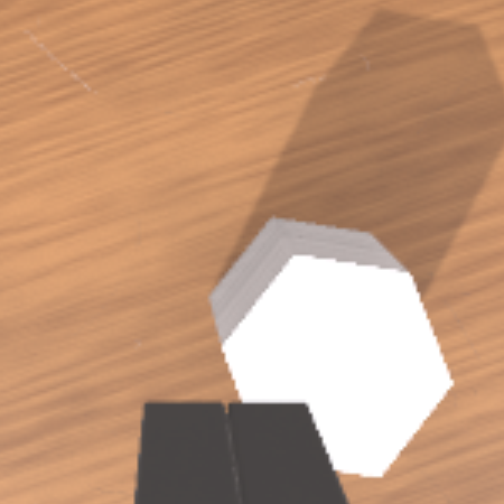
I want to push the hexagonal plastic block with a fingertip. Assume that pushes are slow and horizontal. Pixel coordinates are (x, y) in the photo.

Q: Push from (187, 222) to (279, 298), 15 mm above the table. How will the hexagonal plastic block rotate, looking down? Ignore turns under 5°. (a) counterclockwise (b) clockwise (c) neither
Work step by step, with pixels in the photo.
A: In the photo, it goes mostly right.
The center of mass is at (321, 336). Projected to the push's height, it's at (318, 331).
The push's line passes through the center of mass.
Pushing right, through the center of mass, slides it with almost no turn.
Answer: c
